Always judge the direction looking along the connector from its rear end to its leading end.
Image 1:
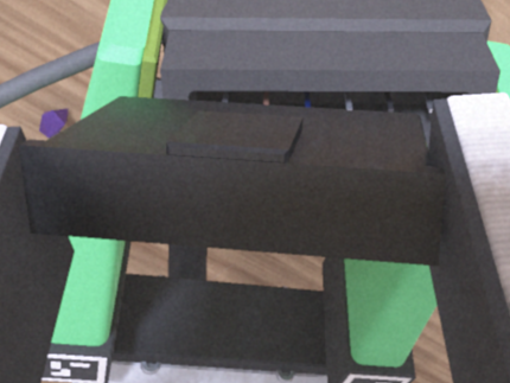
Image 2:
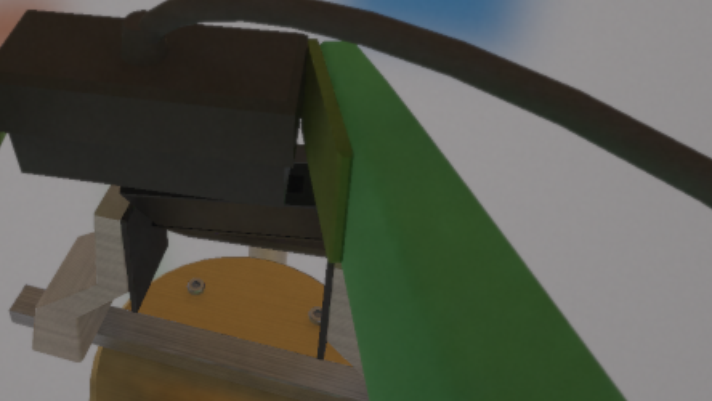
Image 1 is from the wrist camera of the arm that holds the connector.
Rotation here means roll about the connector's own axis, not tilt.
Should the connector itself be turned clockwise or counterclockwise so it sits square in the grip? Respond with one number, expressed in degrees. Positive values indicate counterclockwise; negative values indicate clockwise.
+6
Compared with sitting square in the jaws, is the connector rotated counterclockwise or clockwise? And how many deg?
6° clockwise
